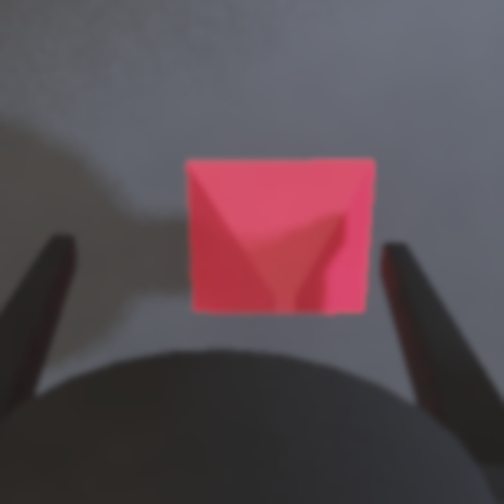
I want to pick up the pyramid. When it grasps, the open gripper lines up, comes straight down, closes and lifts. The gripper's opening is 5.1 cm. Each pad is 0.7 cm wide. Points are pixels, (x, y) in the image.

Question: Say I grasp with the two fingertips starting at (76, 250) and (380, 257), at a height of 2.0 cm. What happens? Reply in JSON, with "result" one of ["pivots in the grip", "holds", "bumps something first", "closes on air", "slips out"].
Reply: {"result": "closes on air"}
